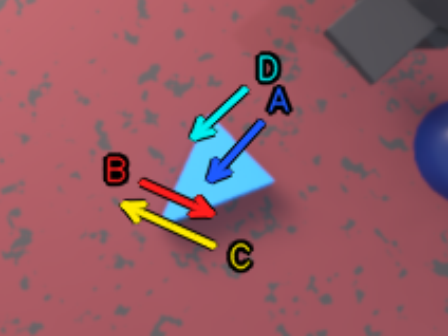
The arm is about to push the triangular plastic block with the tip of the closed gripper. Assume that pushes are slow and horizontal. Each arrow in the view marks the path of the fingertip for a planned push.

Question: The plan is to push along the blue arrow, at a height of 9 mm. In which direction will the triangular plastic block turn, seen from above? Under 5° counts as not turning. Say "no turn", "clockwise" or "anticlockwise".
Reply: no turn
